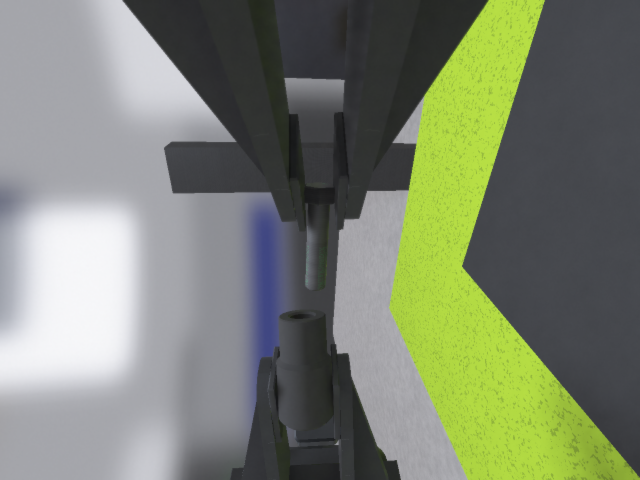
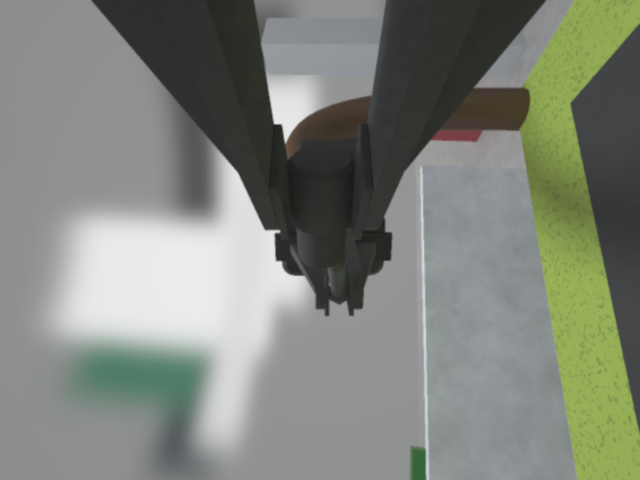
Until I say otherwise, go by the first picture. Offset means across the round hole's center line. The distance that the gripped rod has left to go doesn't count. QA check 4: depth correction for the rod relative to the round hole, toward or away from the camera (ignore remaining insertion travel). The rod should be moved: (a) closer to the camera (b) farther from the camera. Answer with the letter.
b
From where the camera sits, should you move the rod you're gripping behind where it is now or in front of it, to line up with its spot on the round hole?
Behind
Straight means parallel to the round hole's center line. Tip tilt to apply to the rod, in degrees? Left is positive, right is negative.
-4°
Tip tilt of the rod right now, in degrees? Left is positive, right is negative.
+4°
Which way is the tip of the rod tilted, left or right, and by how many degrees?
Left, 4 degrees
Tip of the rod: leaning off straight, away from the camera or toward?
Away
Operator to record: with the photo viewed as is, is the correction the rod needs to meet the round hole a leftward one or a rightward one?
Leftward
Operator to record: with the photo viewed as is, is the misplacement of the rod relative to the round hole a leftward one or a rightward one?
Rightward
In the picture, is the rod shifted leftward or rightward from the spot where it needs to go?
It's shifted rightward.
